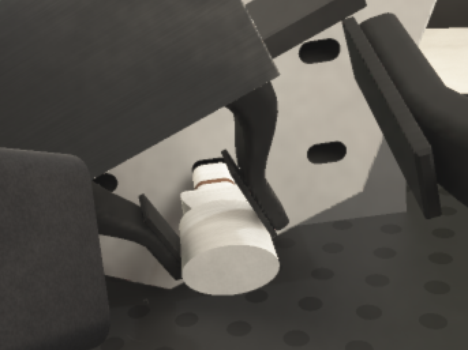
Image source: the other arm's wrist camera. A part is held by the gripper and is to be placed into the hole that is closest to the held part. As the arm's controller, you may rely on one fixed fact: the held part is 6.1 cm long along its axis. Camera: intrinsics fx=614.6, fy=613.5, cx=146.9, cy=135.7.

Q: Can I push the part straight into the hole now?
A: Yes. It's lined up and straight, so slide it straight in.
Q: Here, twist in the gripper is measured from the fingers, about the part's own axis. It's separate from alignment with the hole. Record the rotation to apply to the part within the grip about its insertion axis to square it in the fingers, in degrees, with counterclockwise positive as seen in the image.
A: +21.9°
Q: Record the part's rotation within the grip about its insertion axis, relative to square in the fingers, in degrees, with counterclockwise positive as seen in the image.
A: -21.9°
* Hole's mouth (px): (211, 168)
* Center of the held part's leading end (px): (211, 173)
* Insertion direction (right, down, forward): [0.02, -0.32, 0.95]
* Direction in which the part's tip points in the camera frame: [0.03, -0.32, 0.95]
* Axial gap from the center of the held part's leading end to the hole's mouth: 3.9 mm
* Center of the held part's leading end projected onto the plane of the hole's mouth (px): (211, 168)
